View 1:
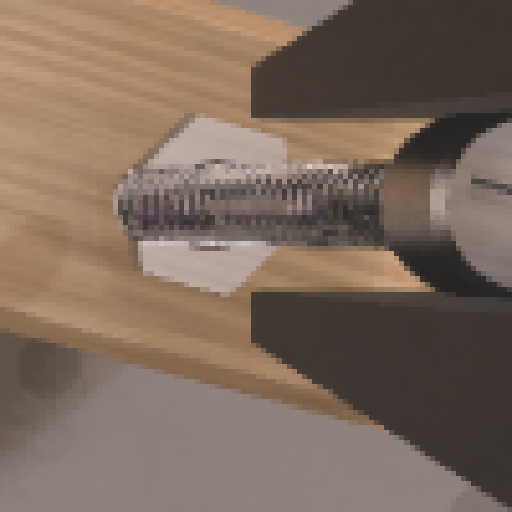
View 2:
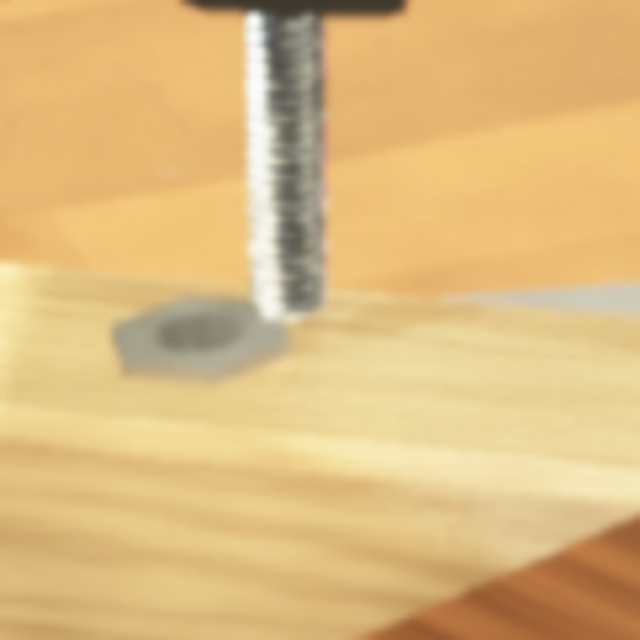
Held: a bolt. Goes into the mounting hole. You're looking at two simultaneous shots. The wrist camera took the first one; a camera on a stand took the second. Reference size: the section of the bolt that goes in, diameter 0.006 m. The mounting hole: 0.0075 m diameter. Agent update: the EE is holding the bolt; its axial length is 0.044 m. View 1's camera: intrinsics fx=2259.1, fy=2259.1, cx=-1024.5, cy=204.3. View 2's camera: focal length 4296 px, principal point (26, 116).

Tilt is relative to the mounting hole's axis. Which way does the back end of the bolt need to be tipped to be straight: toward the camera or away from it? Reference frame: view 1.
The back end needs to be tipped away from the camera.

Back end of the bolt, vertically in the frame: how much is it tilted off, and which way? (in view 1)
7.7°, up

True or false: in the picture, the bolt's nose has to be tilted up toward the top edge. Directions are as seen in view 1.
True

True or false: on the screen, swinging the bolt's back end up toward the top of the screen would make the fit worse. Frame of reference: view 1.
True

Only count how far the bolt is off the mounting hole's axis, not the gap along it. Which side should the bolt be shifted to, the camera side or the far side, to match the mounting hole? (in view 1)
The far side, 7.1 mm.

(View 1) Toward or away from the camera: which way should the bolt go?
Away from the camera
